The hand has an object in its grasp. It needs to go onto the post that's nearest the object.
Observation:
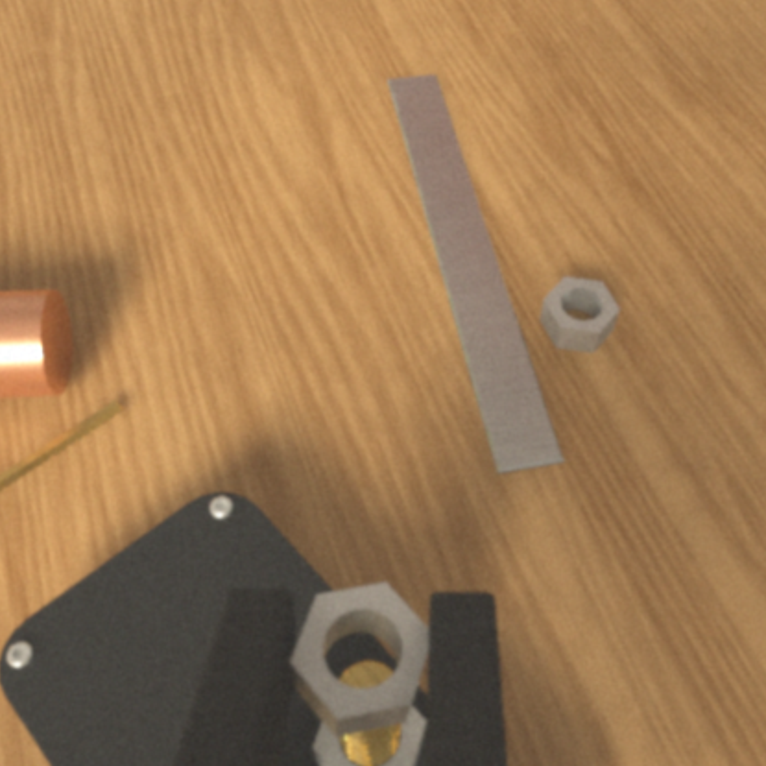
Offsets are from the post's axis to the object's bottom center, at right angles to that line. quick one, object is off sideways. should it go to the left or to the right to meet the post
to the right

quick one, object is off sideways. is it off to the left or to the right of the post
to the left

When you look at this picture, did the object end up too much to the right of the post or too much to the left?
left

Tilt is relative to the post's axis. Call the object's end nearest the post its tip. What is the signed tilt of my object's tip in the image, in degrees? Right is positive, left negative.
-4°
